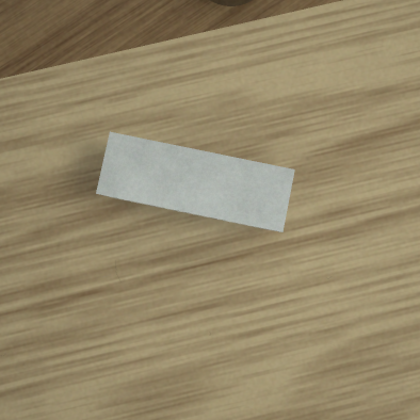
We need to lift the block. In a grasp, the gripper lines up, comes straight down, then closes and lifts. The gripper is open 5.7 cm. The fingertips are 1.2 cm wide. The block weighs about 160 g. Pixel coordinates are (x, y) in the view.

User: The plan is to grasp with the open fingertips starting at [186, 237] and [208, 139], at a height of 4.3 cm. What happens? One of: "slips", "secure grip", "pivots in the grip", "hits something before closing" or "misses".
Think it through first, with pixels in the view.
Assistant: Way in: clear.
The fingers overlap it by 0.5 cm from their tips.
Width at the pads: 3.5 cm
Once gripped, the pads press on it head-on.
Weight: about 160 g
Center of mass: [196, 185], 0.2 cm horizontally from the middle of where it's gripped
The pads can hold that.
Answer: secure grip
